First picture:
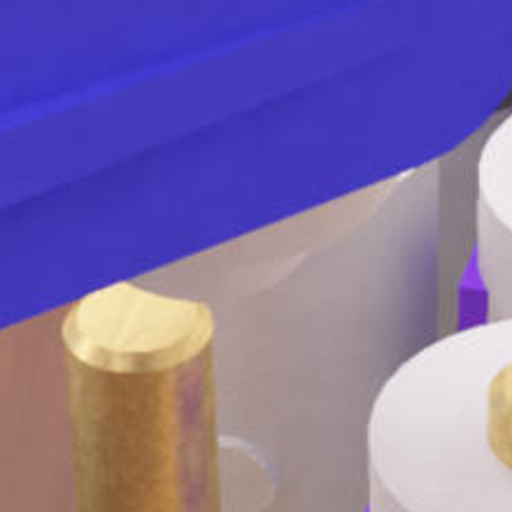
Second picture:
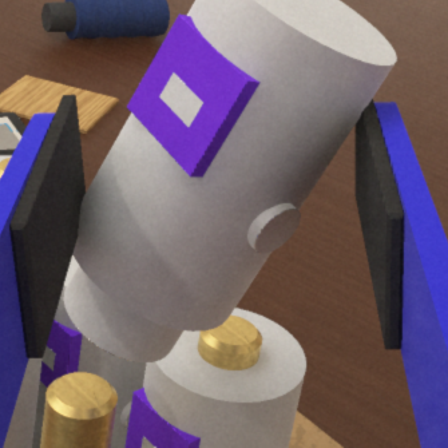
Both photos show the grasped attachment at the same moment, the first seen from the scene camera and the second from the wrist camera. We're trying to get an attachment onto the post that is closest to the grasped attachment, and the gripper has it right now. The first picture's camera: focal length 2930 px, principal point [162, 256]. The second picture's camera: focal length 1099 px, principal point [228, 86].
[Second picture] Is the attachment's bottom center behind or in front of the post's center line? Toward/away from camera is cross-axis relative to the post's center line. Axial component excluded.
Behind
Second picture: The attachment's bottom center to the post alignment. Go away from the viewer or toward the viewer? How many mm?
2.6 mm toward
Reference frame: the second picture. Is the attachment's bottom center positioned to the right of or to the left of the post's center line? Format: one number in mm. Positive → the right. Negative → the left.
3.9
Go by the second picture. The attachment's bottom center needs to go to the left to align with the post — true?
Yes
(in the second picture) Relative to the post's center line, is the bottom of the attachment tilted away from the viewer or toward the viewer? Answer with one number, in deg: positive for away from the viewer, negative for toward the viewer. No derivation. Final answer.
1
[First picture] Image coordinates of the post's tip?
[137, 314]
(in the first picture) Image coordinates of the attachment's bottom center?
[189, 196]
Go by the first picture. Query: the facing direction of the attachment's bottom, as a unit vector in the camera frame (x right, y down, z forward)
[-0.12, 0.59, 0.80]
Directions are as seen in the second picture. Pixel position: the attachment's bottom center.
[118, 319]
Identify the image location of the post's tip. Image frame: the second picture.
[82, 390]
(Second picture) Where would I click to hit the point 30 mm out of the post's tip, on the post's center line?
[105, 219]
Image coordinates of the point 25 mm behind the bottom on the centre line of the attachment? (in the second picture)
[196, 191]
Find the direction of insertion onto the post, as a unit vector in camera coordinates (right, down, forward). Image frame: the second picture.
[-0.16, 0.92, 0.37]
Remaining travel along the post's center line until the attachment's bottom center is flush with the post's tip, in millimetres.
11.7 mm
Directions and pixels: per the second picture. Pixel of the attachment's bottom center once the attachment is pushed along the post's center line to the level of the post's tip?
[109, 382]
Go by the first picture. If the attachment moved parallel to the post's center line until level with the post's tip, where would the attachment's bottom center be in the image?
[195, 329]
